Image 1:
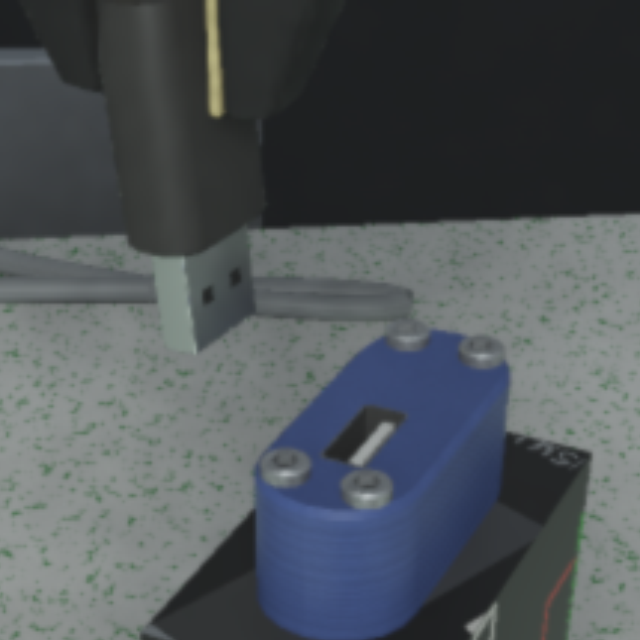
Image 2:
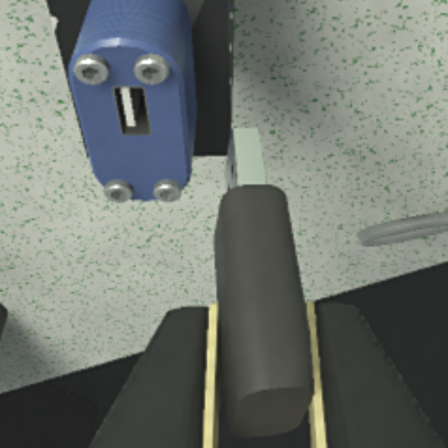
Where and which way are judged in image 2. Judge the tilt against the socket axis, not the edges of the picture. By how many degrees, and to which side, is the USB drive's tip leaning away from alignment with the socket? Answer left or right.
5.6 degrees, left

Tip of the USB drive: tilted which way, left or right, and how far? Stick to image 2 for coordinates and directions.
5.6° to the left

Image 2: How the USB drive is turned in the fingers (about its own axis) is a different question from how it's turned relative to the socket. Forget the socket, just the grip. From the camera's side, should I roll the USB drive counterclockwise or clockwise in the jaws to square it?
counterclockwise

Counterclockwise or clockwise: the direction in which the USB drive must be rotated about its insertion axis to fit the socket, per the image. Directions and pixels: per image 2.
counterclockwise

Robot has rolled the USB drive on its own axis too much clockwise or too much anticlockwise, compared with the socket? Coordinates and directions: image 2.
clockwise

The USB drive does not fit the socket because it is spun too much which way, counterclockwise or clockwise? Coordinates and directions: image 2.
clockwise

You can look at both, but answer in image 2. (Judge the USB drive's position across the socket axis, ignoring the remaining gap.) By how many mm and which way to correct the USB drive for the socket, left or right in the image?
19 mm left

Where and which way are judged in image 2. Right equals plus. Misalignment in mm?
19 mm
